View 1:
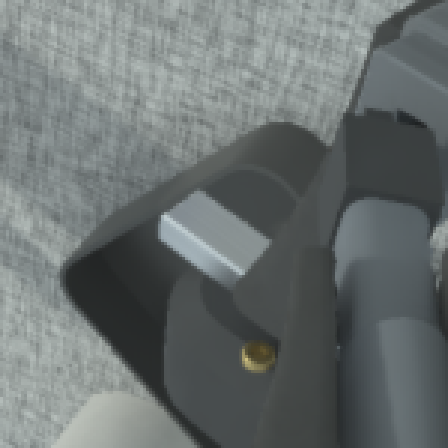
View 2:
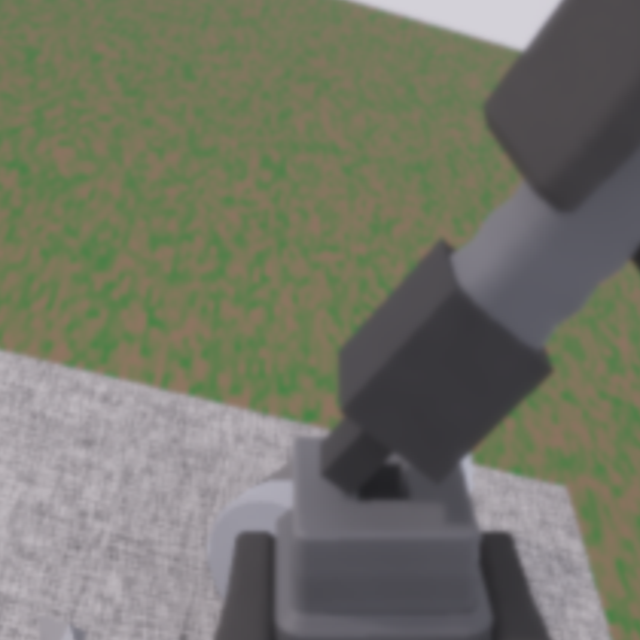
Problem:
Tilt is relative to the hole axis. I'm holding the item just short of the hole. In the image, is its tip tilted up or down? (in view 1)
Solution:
Up
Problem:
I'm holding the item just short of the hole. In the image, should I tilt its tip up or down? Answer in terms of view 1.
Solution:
Down
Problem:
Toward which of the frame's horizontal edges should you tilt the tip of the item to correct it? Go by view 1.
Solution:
Toward the bottom edge
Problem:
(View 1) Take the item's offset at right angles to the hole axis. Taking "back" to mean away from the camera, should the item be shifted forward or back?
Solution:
forward
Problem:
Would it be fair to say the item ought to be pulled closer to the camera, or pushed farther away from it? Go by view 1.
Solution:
pulled
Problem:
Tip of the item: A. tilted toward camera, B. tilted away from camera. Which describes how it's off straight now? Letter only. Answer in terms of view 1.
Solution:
B
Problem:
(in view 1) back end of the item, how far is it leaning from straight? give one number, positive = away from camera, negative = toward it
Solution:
-24.2°
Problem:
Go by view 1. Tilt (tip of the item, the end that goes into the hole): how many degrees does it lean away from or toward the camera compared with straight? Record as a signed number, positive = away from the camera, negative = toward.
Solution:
24.2°
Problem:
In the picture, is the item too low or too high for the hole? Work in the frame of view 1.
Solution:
It's too high in the picture.
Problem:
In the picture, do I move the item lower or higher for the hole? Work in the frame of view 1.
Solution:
Move it lower in the picture.
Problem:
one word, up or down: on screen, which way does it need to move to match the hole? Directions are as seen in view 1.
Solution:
down
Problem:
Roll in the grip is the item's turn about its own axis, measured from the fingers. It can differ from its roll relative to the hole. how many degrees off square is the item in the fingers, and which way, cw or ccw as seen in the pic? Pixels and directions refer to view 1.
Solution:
14.7° cw
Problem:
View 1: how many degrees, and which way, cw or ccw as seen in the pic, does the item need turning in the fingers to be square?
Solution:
14.7° ccw
